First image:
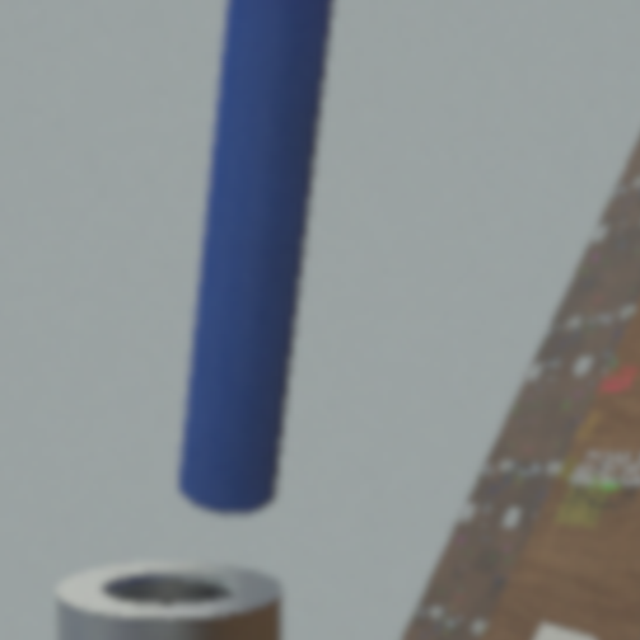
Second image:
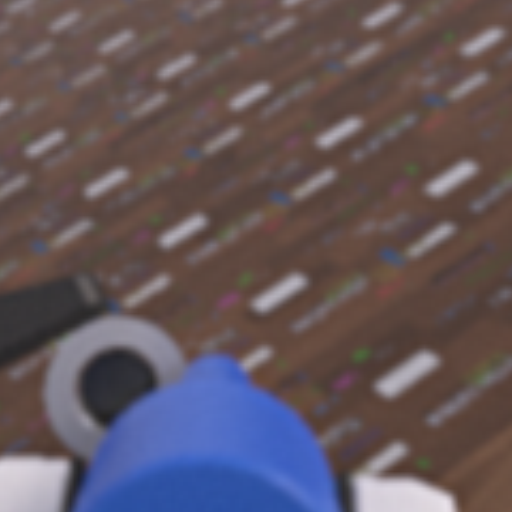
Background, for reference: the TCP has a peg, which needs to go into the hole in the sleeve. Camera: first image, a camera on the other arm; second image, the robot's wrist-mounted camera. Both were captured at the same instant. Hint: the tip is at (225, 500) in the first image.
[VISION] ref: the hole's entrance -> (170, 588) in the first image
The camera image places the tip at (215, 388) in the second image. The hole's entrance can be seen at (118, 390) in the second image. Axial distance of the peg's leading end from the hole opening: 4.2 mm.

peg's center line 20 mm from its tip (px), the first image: (254, 235)
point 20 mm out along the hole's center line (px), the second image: (121, 403)
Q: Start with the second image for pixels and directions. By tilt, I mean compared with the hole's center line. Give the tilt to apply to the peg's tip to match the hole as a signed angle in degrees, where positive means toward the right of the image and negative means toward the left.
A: -5°
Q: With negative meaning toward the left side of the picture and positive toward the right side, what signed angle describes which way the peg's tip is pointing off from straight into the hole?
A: +5°
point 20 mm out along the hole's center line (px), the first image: (168, 299)
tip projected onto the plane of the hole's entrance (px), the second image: (212, 386)
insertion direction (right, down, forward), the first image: [0.00, 0.99, 0.13]
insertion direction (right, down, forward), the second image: [-0.08, 0.14, 0.99]
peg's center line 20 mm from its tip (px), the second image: (212, 435)
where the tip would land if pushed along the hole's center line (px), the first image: (225, 556)
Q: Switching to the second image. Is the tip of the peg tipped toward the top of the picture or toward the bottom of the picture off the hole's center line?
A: up
